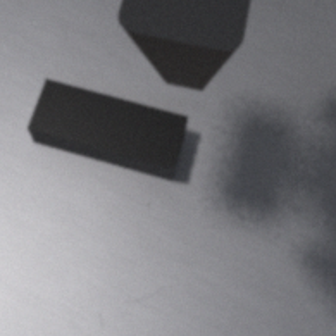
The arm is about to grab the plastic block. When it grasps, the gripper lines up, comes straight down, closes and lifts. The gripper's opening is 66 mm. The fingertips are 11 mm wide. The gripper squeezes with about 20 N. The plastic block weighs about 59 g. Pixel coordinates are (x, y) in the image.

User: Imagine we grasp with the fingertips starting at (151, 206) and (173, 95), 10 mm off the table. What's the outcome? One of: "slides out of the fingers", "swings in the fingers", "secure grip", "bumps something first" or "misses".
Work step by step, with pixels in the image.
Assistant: Way in: clear.
The fingers overlap it by 16 mm from their tips.
Width at the pads: 31 mm
Once gripped, the pads press on it about 5° from head-on.
Weight: about 59 g
Center of mass: (109, 129), 32 mm horizontally from the middle of where it's gripped
The pads can hold that.
Answer: secure grip
